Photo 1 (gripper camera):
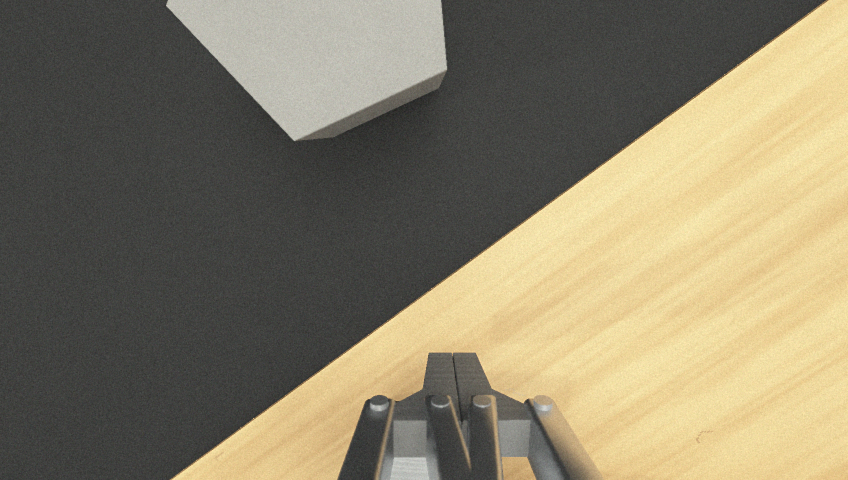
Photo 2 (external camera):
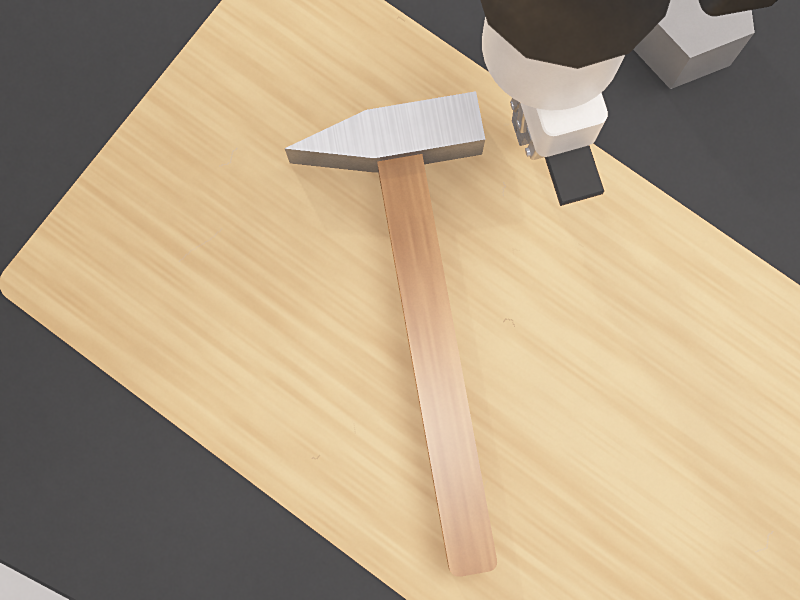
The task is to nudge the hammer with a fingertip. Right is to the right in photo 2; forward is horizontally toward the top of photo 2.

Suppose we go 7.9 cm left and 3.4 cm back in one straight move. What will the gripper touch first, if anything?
The hammer
